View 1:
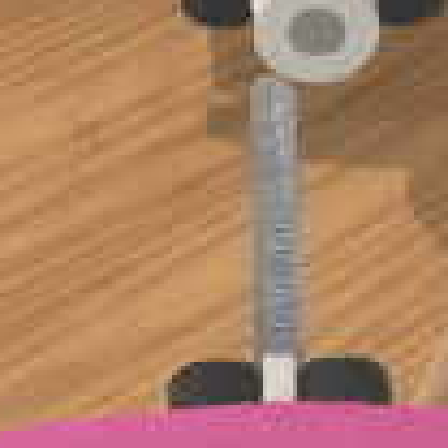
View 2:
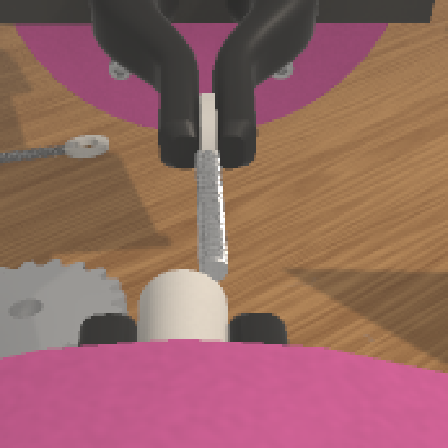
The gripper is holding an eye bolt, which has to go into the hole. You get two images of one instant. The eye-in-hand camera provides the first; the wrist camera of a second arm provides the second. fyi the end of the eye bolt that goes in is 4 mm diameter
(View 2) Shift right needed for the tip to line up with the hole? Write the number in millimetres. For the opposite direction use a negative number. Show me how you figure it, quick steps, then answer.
Tip at (213, 270), hole at (183, 306)
Gap along the axis ≈ 7.8 mm
Pushed straight in, it lands at (215, 305)
Its miss has a component of 32.6 px right
Scale that way ≈ 7.99 px/mm
Offset = 32.6 / 7.99 = 4.1 mm
=> -4.1
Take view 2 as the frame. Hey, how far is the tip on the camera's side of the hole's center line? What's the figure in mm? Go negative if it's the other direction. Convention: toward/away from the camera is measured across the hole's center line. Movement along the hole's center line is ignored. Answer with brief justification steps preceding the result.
View 2: tip at (213, 270), hole at (183, 306)
View 1: tip at (271, 93), hole at (316, 33)
Let g be the gap along the axis, d the offset away from view 2's camera, and s the offset to the right in view 2
s ≈ 4.1 mm
In view 2 it looks 4.7 mm out along the axis: 0.58 g - 0.81 d + 0.02 s = 4.7
In view 1 it looks 4.7 mm out along the axis: 0.63 g + 0.77 d - 0.06 s = 4.7
Solving: g = 7.9 mm, d = 0.0 mm
=> 0.0
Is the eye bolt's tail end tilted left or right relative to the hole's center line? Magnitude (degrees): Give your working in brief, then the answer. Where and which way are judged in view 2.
Tip at (213, 270)
30 mm back along its center line: (208, 164)
If it were straight, that would be at (208, 164)
The difference has a component of 0.0 px right
At about 6.37 px/mm, that's 0.0 / 6.37 = 0.0 mm
Its tail end leans asin(0.0 / 30) = 0° that way
=> 0°
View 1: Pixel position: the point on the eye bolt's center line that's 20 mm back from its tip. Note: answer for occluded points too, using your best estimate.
(276, 269)
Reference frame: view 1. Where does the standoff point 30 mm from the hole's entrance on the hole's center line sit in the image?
(330, 291)
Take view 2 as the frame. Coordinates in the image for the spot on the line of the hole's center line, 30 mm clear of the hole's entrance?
(182, 190)
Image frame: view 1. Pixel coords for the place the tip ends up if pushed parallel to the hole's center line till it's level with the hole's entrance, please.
(270, 32)
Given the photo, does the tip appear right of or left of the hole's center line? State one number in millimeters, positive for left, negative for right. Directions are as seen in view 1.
4.1
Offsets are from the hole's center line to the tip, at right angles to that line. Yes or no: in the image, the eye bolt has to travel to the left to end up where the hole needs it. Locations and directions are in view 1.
No
